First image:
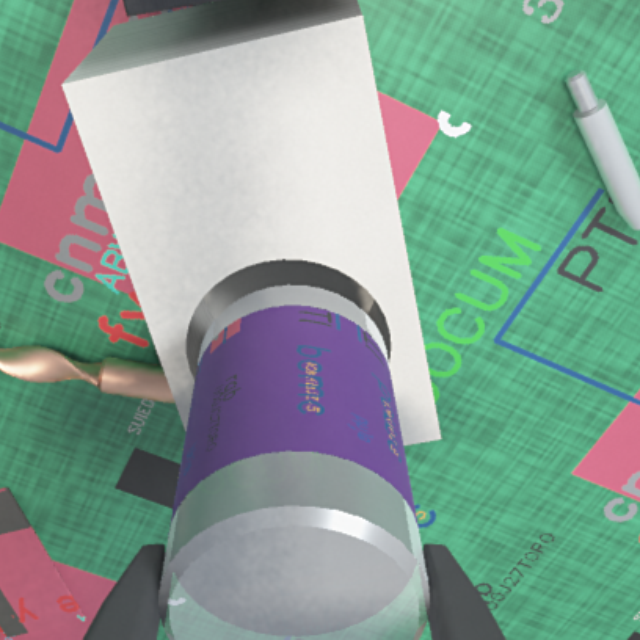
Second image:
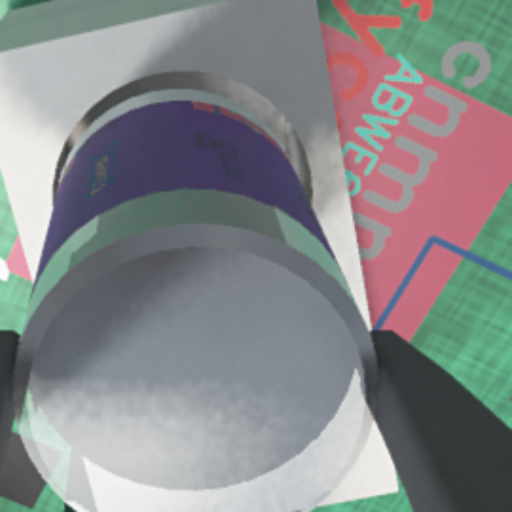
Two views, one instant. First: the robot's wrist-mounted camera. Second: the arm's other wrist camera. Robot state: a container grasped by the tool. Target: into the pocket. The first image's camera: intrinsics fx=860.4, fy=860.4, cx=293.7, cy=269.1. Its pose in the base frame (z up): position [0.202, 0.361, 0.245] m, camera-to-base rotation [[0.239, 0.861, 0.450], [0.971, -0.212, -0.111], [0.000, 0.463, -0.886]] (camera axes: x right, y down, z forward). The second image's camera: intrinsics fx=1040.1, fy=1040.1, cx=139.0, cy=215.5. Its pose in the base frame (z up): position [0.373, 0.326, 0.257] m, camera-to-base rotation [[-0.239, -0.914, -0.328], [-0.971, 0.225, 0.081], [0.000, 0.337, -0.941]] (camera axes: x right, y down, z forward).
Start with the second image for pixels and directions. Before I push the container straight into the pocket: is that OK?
Yes. It's lined up and straight, so guide it straight in.
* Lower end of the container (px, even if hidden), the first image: (293, 362)
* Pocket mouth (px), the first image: (288, 350)
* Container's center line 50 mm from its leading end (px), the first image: (293, 516)
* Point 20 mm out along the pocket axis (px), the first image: (288, 401)
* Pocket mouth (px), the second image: (182, 199)
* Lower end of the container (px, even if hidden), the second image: (177, 203)
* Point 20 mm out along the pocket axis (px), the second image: (186, 237)
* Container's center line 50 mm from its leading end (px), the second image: (188, 321)
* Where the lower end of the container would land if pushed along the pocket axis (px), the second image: (176, 196)
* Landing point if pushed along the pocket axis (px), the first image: (293, 352)
